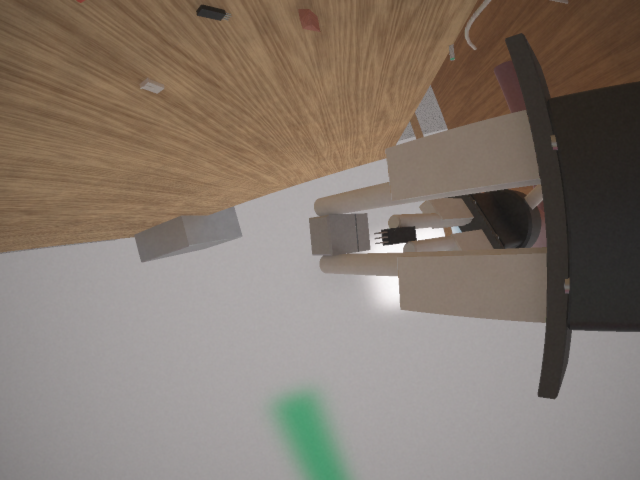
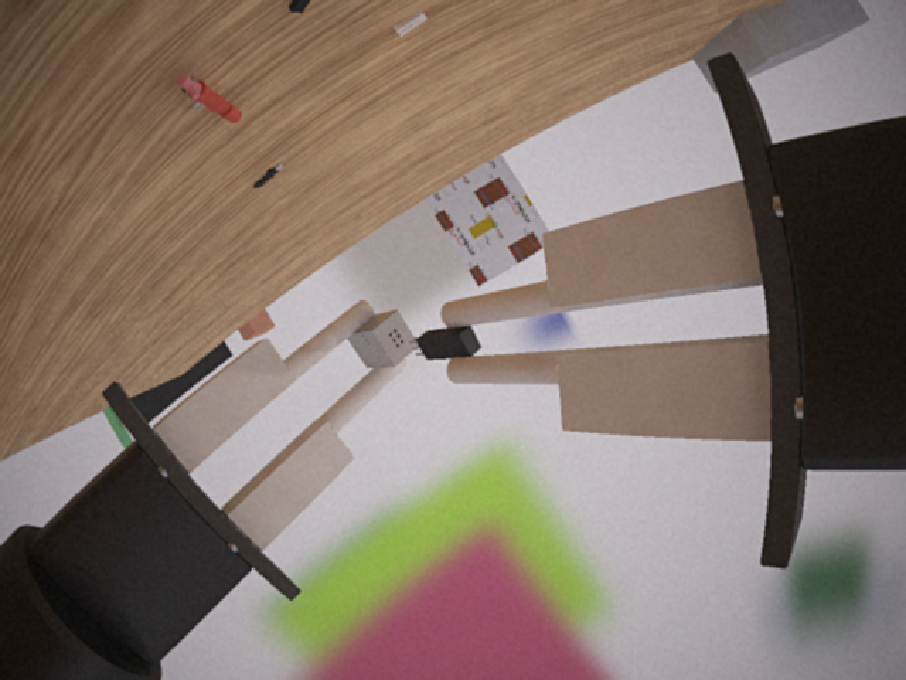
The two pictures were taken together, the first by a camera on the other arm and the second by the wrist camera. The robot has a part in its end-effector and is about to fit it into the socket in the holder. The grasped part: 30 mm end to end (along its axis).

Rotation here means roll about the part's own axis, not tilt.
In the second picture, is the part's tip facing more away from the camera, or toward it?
Away
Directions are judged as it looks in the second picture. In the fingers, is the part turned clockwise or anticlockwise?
Anticlockwise
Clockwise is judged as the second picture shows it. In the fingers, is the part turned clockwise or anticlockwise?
Anticlockwise
